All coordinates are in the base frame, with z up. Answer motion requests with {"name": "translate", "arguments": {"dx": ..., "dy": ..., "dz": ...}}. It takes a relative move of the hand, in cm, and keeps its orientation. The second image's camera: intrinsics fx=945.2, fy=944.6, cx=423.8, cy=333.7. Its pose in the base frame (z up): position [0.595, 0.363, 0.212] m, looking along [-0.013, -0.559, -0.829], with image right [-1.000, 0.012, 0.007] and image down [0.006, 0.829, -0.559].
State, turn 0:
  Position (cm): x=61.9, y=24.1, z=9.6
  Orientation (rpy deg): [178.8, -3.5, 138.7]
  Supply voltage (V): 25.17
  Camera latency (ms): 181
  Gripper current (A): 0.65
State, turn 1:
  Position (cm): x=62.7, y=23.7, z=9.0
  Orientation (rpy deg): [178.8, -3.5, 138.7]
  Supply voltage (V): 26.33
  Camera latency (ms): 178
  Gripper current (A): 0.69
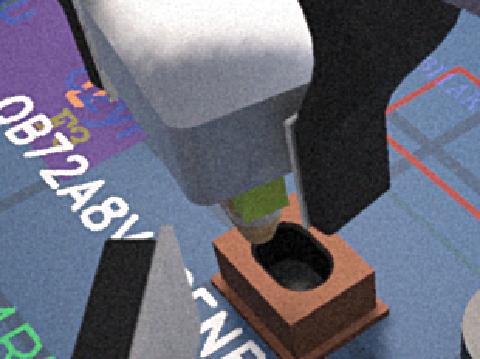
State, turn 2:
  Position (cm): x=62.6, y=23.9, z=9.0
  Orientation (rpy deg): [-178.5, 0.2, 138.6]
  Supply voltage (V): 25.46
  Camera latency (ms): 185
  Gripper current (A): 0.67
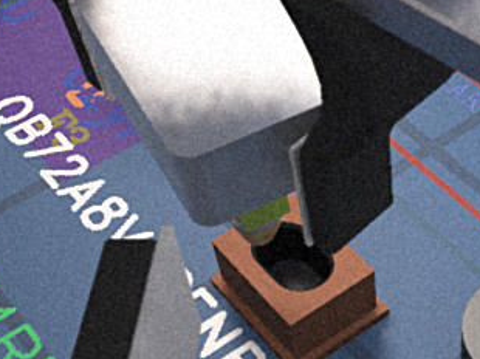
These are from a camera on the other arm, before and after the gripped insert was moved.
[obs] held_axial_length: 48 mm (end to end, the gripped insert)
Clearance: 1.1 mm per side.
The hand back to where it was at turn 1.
{"name": "translate", "arguments": {"dx": 0.1, "dy": -0.2, "dz": 0.0}}
